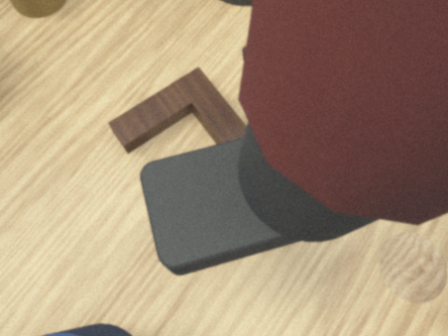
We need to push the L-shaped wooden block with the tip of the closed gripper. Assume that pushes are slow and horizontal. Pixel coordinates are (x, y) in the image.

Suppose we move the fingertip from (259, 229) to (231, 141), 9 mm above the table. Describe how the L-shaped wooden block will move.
It slides, and turns counterclockwise by about 15° (seen from above).

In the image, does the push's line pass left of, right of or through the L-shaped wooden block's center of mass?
Right of it

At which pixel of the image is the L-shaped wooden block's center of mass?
(193, 120)

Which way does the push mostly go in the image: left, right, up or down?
up
